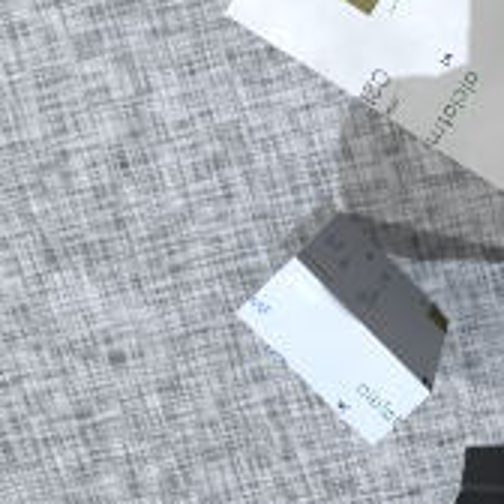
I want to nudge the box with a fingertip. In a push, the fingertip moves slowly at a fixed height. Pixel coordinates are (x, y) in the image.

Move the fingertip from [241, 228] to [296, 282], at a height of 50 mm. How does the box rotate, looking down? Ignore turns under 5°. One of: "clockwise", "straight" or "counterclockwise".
straight
